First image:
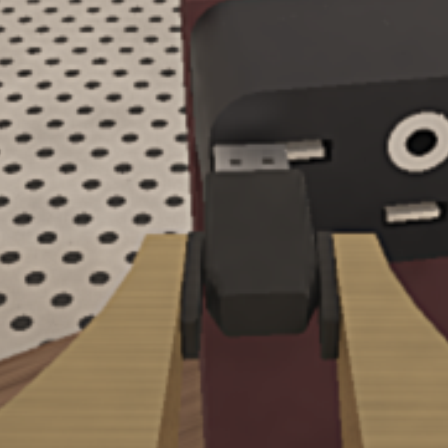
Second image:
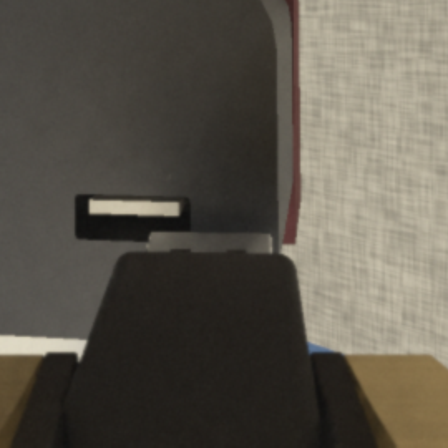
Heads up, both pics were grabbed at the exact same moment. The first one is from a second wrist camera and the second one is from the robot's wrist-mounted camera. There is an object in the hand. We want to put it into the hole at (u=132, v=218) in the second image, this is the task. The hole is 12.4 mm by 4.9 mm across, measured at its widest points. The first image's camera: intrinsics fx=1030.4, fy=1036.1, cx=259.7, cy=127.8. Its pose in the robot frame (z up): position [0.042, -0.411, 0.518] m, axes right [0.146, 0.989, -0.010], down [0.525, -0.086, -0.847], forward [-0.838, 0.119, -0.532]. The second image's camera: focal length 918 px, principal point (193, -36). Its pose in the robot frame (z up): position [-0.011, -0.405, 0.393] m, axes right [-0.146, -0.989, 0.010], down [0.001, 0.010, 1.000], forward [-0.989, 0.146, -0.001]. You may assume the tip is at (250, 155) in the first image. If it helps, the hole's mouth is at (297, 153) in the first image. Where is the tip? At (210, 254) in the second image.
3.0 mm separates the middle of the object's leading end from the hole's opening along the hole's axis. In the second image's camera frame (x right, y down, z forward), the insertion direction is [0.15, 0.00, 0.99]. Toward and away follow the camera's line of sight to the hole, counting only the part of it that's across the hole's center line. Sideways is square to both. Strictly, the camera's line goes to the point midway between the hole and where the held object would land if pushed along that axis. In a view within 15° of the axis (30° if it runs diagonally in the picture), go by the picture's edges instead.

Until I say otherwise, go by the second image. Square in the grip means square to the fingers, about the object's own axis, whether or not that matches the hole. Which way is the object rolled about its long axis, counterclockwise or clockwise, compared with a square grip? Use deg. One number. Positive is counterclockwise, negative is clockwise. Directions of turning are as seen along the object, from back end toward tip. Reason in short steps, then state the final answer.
Across its tip, its midline runs from (150, 253) to (270, 255)
Square in the fingers, that would run from (150, 253) to (270, 255)
So it's rolled about 0°
Answer: 0

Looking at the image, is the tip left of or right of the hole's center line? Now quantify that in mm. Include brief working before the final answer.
Tip at (210, 254), hole at (132, 218)
Gap along the axis ≈ 3.0 mm
Pushed straight in, it lands at (214, 244)
Its miss has a component of 84.3 px right
Scale that way ≈ 9.72 px/mm
Offset = 84.3 / 9.72 = 8.7 mm
Answer: 8.7 mm right

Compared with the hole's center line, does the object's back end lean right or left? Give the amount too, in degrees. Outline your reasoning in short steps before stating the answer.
Tip at (210, 254)
30 mm back along its center line: (194, 417)
If it were straight, that would be at (153, 393)
The difference has a component of 48.3 px right
At about 15.16 px/mm, that's 48.3 / 15.16 = 3.2 mm
Its back end leans asin(3.2 / 30) = 6° that way, so its tip points left
Answer: 6° right

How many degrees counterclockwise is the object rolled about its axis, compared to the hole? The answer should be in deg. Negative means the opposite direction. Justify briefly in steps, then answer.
Across its tip, its midline runs from (150, 253) to (270, 255)
Matched to the hole, that would run from (150, 253) to (270, 254)
So it's rolled about 1° clockwise
Answer: -1

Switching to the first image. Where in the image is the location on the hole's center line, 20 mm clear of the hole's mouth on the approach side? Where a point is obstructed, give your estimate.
(319, 223)

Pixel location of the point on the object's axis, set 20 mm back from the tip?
(256, 223)

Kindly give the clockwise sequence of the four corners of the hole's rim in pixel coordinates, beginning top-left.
(262, 144), (332, 138), (331, 161), (262, 168)

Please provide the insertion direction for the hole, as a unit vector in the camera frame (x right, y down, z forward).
[-0.15, -0.52, 0.84]

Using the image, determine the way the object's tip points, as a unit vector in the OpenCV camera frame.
[-0.05, -0.49, 0.87]

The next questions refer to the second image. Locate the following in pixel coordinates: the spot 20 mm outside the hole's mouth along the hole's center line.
(80, 284)

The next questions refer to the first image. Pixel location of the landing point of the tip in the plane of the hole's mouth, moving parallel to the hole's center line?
(247, 145)

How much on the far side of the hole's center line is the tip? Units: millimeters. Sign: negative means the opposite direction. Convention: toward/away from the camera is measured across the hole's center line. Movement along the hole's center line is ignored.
-4.4

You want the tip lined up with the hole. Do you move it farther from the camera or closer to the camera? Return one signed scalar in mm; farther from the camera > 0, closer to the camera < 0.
4.4
